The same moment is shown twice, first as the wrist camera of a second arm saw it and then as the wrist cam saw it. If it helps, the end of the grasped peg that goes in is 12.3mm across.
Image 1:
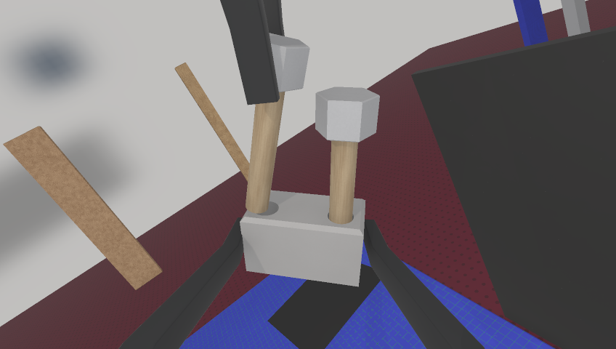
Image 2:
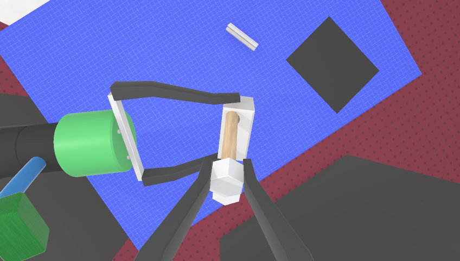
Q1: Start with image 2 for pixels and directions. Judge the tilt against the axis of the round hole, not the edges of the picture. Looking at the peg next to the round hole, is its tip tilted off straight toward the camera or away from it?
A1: Its tip is tilted off toward the camera.
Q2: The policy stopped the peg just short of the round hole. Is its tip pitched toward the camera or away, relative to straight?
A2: Its tip is pitched toward the camera.
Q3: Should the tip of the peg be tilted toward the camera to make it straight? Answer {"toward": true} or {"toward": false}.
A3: {"toward": false}
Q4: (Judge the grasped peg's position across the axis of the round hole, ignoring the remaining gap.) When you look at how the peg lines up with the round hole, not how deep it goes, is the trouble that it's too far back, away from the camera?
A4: No
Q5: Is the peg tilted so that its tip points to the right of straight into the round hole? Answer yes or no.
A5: yes
